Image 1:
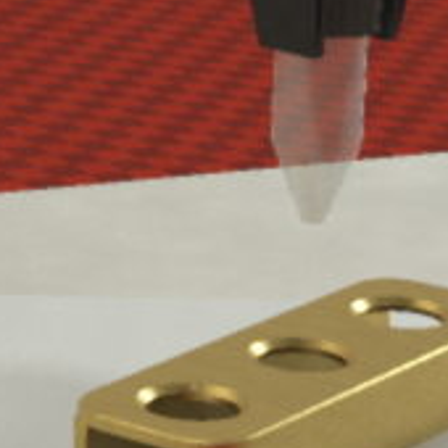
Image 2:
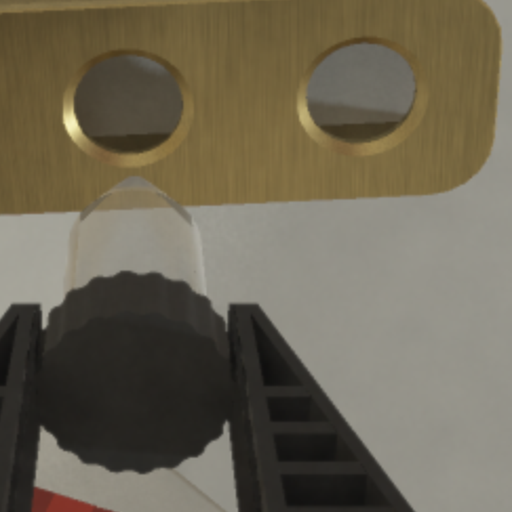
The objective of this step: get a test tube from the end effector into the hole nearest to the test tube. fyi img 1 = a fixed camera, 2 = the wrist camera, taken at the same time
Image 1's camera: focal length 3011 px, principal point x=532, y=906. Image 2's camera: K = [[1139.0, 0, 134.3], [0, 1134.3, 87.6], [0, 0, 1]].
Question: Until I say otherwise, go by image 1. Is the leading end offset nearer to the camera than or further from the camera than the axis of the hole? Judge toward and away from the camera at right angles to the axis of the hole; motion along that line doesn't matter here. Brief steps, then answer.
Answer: Image 1: leading end at x=312, y=220, hole at x=302, y=354
Image 2: leading end at x=134, y=189, hole at x=128, y=109
Let g be the gap along the axis, d the offset away from image 1's camera, and s the offset to the right in image 1
s ≈ 0.7 mm
In image 1 it looks 27.6 mm out along the axis: 0.95 g + 0.31 d = 27.6
In image 2 it looks 1.2 mm across the axis (right is positive): 0.81 d + 0.58 s = 1.2
Solving: g = 28.7 mm, d = 1.0 mm
Answer: Further

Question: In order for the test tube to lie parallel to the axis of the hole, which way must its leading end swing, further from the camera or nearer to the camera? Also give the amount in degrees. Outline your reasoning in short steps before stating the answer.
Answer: If it were straight, the test tube would be seen about 74° from end-on
It's seen about 74° from end-on
Its rear end leans 74 - 74 = 0°
Answer: 0°

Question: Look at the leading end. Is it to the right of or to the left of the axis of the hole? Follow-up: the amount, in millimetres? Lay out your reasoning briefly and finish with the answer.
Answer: Leading end at x=312, y=220, hole at x=302, y=354
Gap along the axis ≈ 28.7 mm
Pushed straight in, it lands at x=305, y=353
Its miss has a component of 3.4 px to the right
Scale that way ≈ 4.71 px/mm
Offset = 3.4 / 4.71 = 0.7 mm
Answer: 0.7 mm right
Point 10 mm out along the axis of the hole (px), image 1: x=304, y=309
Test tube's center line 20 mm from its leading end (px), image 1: x=317, y=124
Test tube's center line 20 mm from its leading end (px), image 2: x=134, y=260
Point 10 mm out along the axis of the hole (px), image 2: x=127, y=134
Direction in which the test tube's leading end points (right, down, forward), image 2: [0.00, -0.41, 0.91]
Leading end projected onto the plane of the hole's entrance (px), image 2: x=134, y=109

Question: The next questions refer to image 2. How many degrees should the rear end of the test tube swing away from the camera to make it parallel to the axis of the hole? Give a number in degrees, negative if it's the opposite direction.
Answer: 0

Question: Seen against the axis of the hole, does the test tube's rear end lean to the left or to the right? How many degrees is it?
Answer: 0°
